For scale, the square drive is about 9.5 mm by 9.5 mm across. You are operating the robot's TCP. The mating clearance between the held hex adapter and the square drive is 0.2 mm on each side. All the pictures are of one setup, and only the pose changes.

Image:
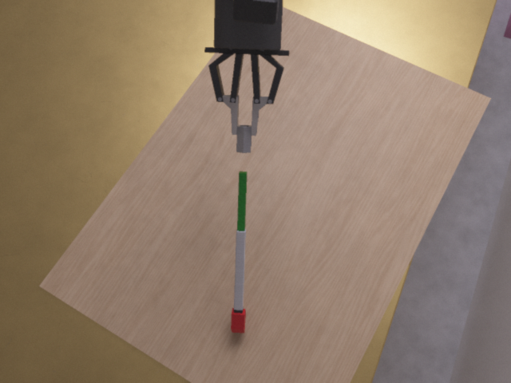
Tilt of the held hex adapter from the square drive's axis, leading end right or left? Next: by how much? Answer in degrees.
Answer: 0.0°
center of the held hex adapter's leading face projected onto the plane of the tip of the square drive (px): (243, 172)

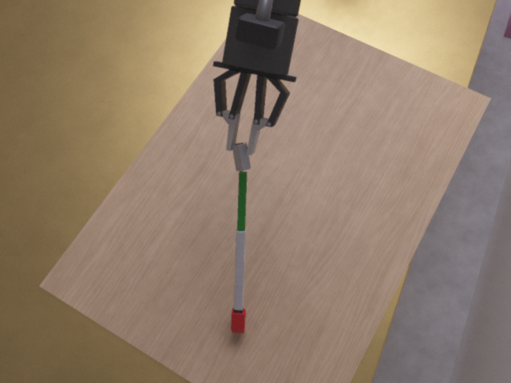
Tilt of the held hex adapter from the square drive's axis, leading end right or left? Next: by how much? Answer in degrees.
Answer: 11.0° right
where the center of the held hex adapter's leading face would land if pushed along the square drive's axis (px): (243, 172)

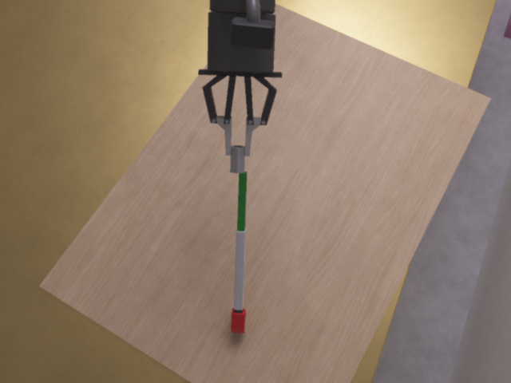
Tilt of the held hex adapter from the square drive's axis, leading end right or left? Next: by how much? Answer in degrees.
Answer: 0.0°
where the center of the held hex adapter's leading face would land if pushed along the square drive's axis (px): (237, 171)

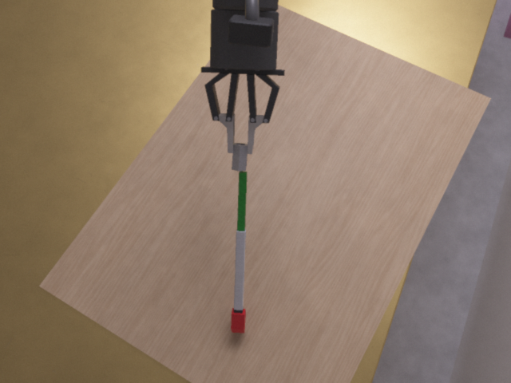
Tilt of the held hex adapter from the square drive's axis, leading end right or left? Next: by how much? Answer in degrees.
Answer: 2.5° left
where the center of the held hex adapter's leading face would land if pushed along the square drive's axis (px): (238, 171)

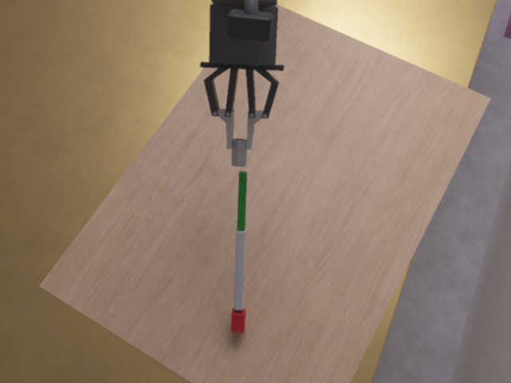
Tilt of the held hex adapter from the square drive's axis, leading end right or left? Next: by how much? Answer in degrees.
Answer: 0.0°
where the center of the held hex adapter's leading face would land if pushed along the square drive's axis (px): (238, 172)

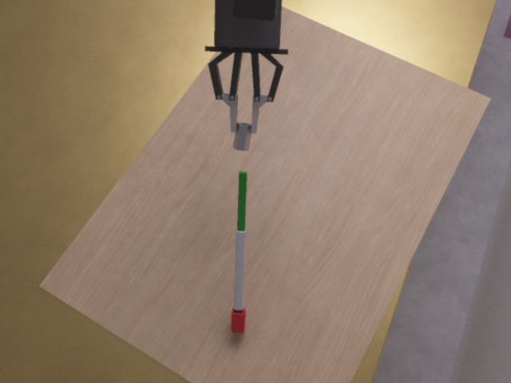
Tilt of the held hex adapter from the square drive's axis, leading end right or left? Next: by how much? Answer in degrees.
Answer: 7.0° left
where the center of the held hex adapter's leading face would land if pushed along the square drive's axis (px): (240, 170)

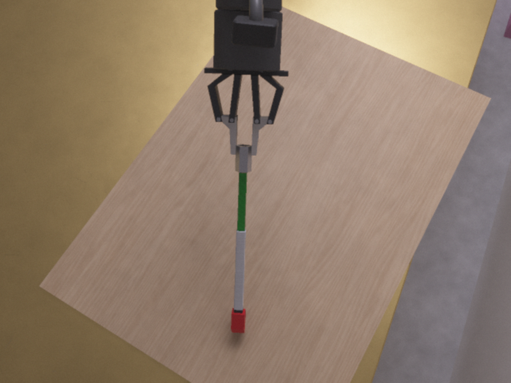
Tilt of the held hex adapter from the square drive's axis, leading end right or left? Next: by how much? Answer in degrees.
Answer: 0.0°
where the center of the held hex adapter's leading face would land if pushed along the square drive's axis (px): (243, 173)

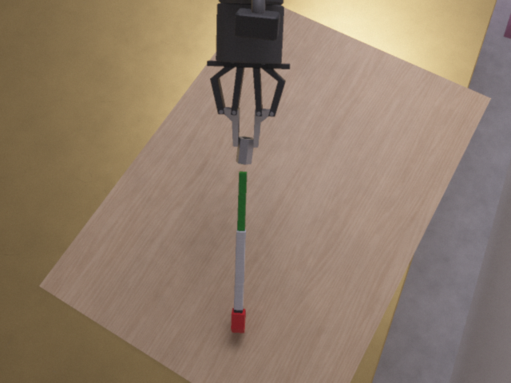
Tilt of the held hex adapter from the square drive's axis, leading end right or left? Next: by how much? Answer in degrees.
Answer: 4.5° left
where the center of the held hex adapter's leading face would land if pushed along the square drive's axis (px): (243, 170)
